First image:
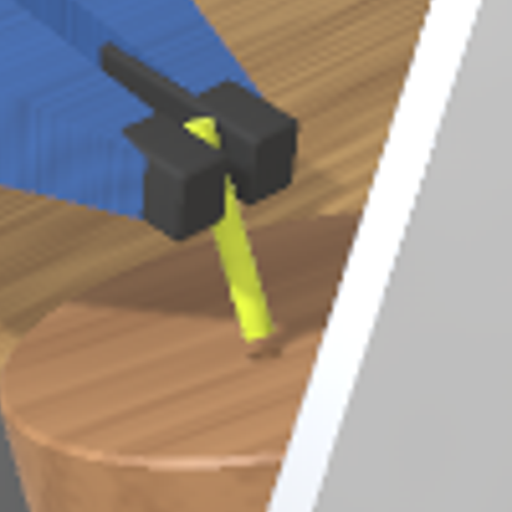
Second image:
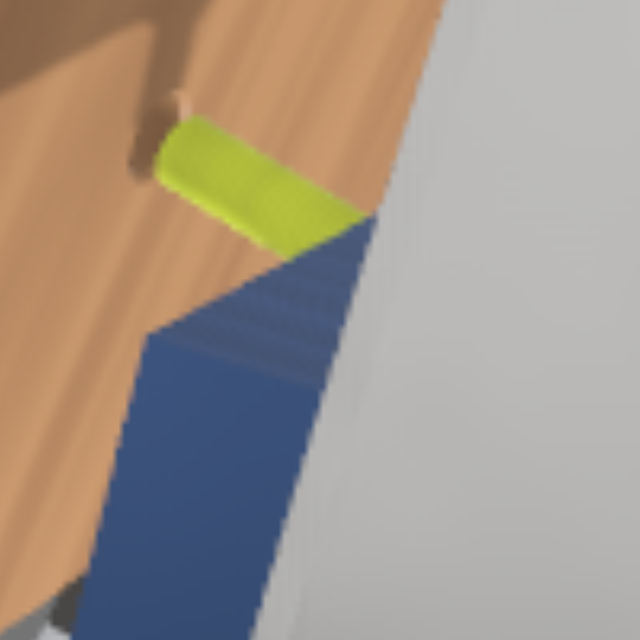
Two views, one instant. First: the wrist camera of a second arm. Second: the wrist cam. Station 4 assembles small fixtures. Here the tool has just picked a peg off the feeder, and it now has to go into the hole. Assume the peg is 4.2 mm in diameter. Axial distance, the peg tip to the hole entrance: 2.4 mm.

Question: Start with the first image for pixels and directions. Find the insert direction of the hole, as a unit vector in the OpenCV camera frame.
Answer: [0.14, 0.85, 0.51]
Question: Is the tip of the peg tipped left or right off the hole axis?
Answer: Right
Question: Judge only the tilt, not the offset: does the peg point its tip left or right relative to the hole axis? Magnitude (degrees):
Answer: Right, 4°
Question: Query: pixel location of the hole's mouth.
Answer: [266, 353]
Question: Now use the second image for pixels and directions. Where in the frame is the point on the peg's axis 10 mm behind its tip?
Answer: [319, 233]
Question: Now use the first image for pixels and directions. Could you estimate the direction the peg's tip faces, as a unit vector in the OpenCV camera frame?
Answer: [0.23, 0.89, 0.39]
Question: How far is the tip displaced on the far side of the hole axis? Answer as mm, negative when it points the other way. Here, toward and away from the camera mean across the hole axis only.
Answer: 2
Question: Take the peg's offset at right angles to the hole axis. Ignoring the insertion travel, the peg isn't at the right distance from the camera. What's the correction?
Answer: Bring it closer to the camera.
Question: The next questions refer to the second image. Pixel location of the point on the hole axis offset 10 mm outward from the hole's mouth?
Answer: [307, 216]
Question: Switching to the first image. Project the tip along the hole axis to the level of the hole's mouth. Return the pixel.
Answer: [262, 349]
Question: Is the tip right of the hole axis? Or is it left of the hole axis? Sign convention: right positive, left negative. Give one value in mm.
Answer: 0
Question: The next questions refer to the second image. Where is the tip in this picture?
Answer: [183, 151]
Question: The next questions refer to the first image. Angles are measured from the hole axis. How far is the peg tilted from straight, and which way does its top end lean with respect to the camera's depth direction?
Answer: 8 degrees, top end away from the camera
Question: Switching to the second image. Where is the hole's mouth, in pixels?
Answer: [160, 136]
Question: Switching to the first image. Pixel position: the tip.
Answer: [259, 334]
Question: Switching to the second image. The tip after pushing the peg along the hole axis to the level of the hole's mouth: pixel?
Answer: [148, 132]
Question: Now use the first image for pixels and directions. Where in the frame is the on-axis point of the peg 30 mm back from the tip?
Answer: [198, 126]
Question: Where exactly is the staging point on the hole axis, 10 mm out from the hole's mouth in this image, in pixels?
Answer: [252, 287]
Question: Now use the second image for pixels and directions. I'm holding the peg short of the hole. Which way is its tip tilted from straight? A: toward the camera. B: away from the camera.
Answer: B
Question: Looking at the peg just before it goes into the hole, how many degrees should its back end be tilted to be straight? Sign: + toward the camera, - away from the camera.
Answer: -9°
